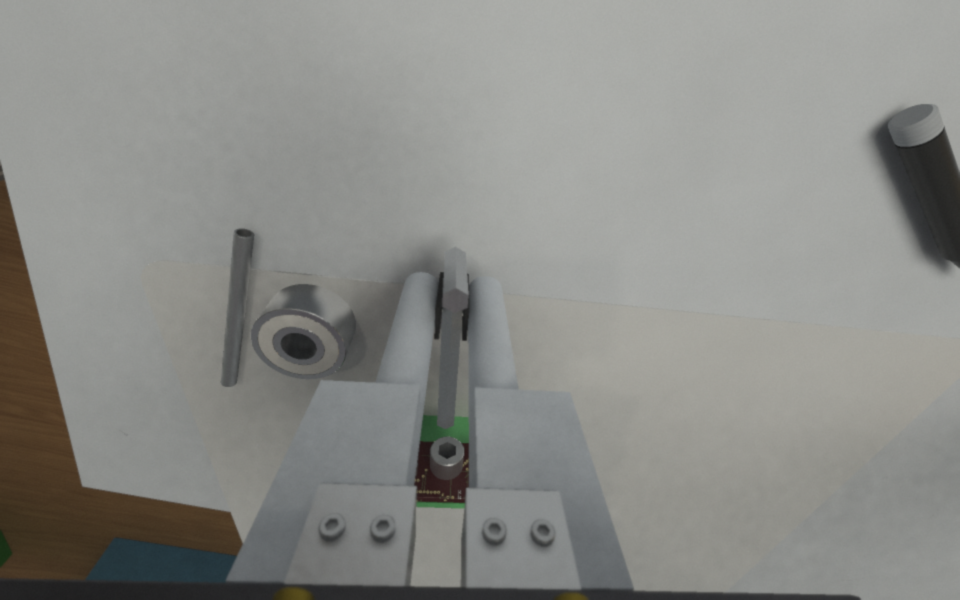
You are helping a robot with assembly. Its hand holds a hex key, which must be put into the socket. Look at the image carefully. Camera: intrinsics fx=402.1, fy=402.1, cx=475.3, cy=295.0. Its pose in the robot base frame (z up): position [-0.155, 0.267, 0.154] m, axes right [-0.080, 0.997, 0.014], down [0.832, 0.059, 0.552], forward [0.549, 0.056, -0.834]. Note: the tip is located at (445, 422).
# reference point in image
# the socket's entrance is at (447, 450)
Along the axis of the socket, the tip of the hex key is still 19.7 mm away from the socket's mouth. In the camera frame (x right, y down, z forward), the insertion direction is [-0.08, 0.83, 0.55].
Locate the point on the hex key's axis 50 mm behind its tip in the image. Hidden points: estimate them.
(451, 331)

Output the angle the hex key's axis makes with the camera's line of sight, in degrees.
43.6°

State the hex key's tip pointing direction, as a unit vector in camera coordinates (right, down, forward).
[-0.08, 0.87, 0.48]

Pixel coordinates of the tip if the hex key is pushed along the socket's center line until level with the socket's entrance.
(443, 449)

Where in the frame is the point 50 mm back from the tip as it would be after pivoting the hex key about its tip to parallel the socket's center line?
(450, 337)

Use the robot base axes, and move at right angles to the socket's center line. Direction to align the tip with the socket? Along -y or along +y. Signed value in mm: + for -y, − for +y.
-1.7

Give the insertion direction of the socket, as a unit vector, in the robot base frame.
[1.00, 0.00, 0.00]

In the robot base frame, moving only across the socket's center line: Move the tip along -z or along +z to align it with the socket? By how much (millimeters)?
+z, 0.3 mm

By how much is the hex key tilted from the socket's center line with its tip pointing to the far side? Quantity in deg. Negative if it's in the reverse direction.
-4.7

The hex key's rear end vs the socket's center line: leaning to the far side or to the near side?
Far side

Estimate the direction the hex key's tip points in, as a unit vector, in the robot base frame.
[1.00, 0.00, 0.08]
